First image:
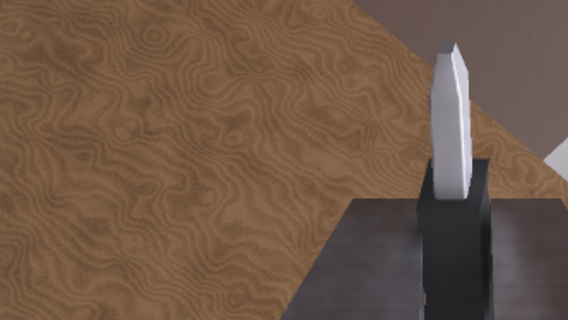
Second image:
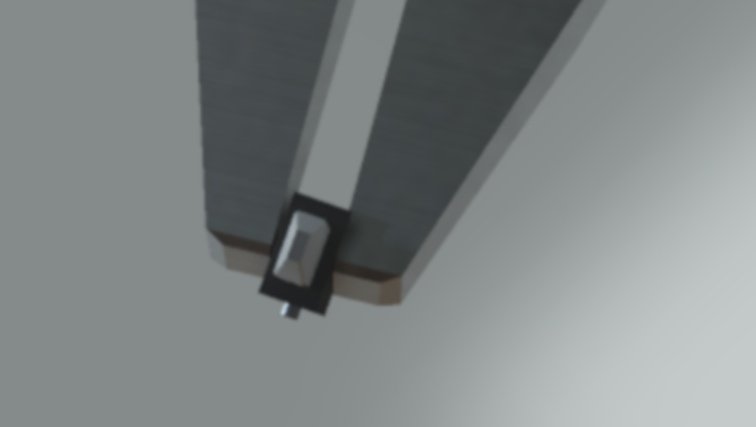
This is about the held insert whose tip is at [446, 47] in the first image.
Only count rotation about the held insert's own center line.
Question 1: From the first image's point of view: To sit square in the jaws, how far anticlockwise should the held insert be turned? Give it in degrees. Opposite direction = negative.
6
